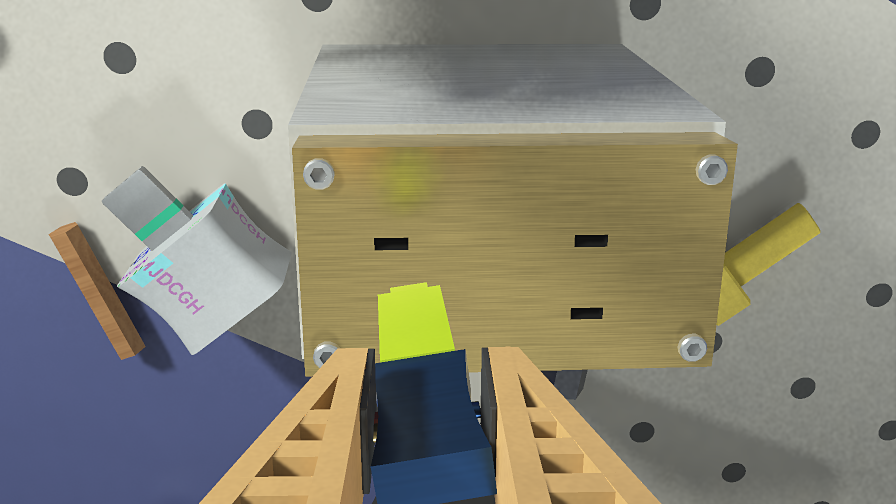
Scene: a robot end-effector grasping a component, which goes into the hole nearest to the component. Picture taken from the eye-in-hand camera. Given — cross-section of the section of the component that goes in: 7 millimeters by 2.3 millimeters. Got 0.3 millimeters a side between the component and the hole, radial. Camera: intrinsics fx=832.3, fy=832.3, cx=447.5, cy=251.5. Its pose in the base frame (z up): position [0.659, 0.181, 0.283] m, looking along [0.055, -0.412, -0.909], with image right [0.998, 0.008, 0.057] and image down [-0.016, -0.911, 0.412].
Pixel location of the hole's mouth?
[391, 244]
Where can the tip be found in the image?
[409, 290]
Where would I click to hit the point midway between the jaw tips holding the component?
[428, 386]
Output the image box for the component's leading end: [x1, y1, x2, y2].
[390, 281, 428, 298]
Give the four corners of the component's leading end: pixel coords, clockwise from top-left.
[390, 287], [426, 281], [428, 293], [391, 298]
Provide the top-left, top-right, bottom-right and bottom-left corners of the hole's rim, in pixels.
[374, 238], [408, 237], [408, 249], [374, 250]
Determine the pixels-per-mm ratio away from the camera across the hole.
4.3
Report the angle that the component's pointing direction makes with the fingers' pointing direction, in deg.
4.0 degrees
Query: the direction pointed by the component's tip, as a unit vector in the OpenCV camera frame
[-0.09, -0.32, 0.94]
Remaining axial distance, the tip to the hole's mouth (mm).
28 mm
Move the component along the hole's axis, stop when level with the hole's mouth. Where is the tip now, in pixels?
[407, 243]
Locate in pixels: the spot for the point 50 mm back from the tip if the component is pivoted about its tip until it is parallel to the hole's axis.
[414, 429]
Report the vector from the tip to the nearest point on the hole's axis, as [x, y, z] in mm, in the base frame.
[-3.6, -0.1, 0.0]
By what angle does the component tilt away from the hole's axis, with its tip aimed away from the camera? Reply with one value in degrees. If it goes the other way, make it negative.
0.6
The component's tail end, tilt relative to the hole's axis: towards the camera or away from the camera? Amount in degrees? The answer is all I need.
towards, 0.6 degrees
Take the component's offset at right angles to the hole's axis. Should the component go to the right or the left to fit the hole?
It should go to the left.
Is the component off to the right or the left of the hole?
It's off to the right.
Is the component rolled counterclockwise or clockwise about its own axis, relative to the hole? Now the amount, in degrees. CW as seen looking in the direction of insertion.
counterclockwise, 7.5 degrees
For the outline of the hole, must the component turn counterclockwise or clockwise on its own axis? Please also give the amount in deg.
clockwise, 7.5 degrees
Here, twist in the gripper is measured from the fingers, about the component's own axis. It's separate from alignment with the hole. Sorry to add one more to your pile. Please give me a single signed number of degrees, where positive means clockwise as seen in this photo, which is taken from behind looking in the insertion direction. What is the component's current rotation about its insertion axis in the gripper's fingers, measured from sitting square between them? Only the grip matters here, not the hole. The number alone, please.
-7.5
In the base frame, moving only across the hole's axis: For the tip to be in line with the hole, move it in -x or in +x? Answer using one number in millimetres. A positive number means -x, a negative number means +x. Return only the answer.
4
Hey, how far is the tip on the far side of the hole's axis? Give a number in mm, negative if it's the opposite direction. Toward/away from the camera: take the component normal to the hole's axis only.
0
